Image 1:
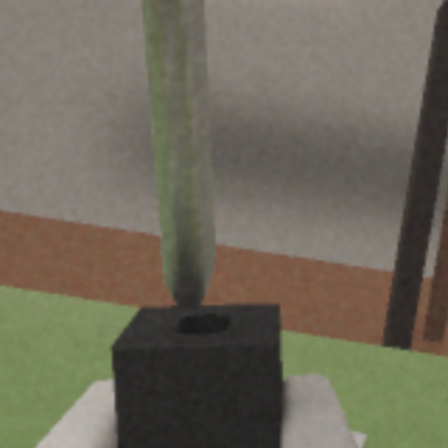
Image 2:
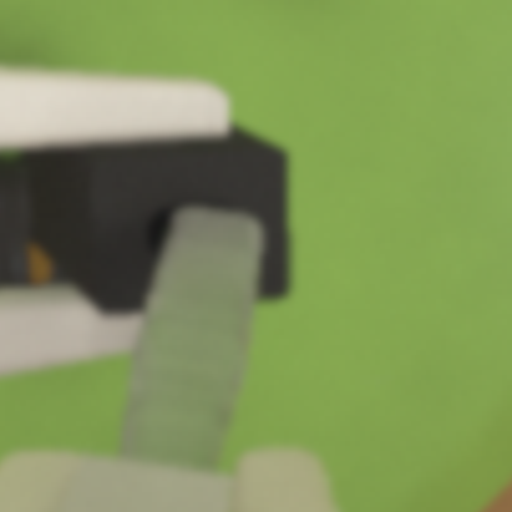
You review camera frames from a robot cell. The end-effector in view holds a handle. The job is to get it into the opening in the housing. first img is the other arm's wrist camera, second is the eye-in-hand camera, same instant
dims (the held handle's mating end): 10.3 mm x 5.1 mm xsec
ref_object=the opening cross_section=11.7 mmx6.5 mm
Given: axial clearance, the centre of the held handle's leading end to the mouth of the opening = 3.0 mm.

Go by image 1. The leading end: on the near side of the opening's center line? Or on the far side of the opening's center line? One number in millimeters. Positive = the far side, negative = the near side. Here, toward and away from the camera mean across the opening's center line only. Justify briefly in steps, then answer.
Image 1: leading end at (192, 296), opening at (203, 324)
Image 2: leading end at (218, 223), opening at (193, 231)
Let g be the gap along the axis, d the offset away from image 1's camera, and s the offset to the right in image 1
s ≈ -1.2 mm
In image 1 it looks 3.5 mm out along the axis: 0.98 g + 0.21 d = 3.5
In image 2 it looks -2.5 mm across the axis (down is positive): -0.71 d + 0.7 s = -2.5
Solving: g = 3.1 mm, d = 2.3 mm
Final answer: 2.3

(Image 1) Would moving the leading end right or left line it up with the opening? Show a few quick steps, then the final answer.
Leading end at (192, 296), opening at (203, 324)
Gap along the axis ≈ 3.0 mm
Pushed straight in, it lands at (193, 320)
Its miss has a component of 9.6 px left
Scale that way ≈ 8.1 px/mm
Offset = 9.6 / 8.1 = 1.2 mm
Final answer: right

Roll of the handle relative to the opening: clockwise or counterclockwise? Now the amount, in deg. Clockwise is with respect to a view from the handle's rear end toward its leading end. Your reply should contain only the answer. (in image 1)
10° clockwise

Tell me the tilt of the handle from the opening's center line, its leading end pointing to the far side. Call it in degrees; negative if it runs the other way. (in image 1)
20
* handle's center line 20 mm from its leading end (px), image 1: (182, 145)
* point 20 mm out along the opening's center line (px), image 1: (195, 159)
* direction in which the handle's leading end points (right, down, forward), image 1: [-0.01, 0.85, 0.53]
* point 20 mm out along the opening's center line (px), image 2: (245, 269)
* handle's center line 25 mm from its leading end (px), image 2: (206, 282)
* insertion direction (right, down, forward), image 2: [-0.38, -0.24, 0.89]
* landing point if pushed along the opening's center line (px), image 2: (211, 218)

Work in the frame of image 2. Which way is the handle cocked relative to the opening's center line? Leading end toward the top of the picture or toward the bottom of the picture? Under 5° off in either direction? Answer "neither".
neither
